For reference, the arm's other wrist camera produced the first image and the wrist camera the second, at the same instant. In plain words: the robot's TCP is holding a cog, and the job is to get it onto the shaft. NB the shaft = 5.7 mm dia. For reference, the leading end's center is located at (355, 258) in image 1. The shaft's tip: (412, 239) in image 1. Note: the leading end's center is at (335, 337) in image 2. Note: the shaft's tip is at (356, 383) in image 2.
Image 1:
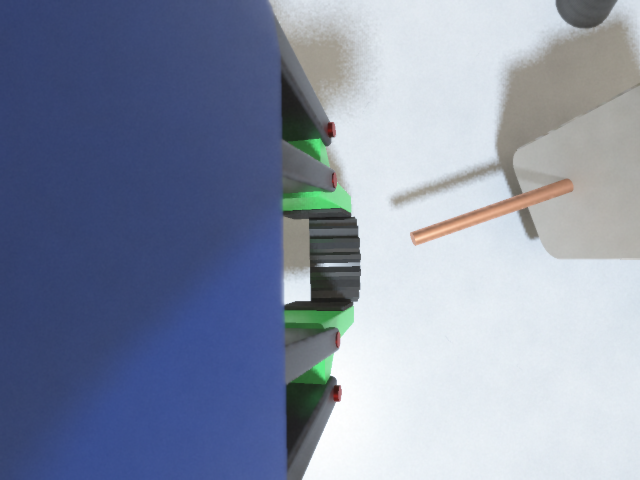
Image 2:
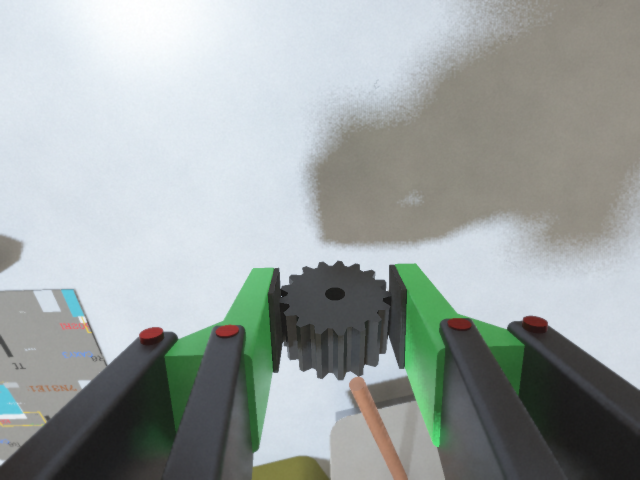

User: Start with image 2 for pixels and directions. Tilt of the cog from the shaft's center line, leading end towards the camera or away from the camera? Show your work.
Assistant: Leading end at (335, 337)
10 mm back along its center line: (335, 314)
If it were straight, that would be at (325, 315)
The difference has a component of 1.9 px towards the camera
At about 2.19 px/mm, that's 1.9 / 2.19 = 0.9 mm
Its rear end leans asin(0.9 / 10) = 5° that way, so its leading end points away from the camera
Answer: away
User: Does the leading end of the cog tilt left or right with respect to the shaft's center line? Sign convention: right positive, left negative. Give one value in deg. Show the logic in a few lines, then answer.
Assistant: Leading end at (335, 337)
10 mm back along its center line: (335, 314)
If it were straight, that would be at (325, 315)
The difference has a component of 9.6 px right
At about 3.28 px/mm, that's 9.6 / 3.28 = 2.9 mm
Its rear end leans asin(2.9 / 10) = 17° that way, so its leading end points left
Answer: -17
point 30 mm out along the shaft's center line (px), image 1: (341, 264)
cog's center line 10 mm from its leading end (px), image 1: (330, 259)
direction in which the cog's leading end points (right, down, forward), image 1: [1.00, -0.02, 0.03]
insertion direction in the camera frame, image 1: [0.95, -0.32, 0.04]
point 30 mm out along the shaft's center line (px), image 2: (329, 324)
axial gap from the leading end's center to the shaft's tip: 23.9 mm
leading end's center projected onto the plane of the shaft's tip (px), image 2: (356, 383)
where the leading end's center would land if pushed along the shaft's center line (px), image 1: (412, 239)
